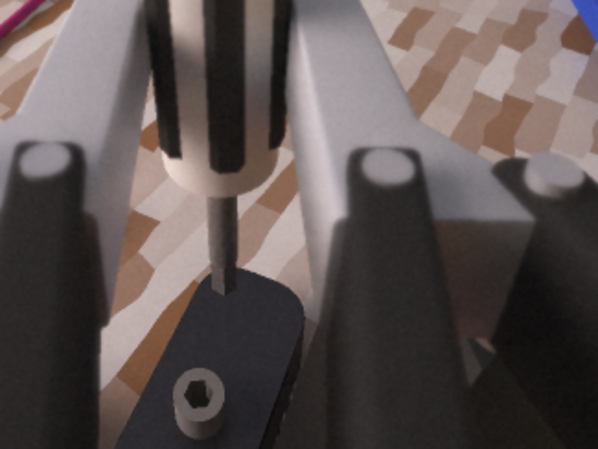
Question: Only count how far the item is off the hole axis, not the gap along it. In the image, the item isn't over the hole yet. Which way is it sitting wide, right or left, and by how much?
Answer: Right, 6.7 mm
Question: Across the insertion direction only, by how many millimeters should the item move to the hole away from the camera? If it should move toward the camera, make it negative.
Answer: -13.8 mm
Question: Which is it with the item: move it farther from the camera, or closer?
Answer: Move it closer to the camera, 13.8 mm.
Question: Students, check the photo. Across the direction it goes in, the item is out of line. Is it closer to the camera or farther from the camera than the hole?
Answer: Farther
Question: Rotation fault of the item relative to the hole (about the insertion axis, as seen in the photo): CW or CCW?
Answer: CCW
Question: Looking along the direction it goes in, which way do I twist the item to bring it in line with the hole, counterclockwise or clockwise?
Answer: Twist it 24° clockwise.
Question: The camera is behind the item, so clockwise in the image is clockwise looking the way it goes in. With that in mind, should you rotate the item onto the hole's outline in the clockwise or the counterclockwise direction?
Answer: Rotate it in the clockwise direction.
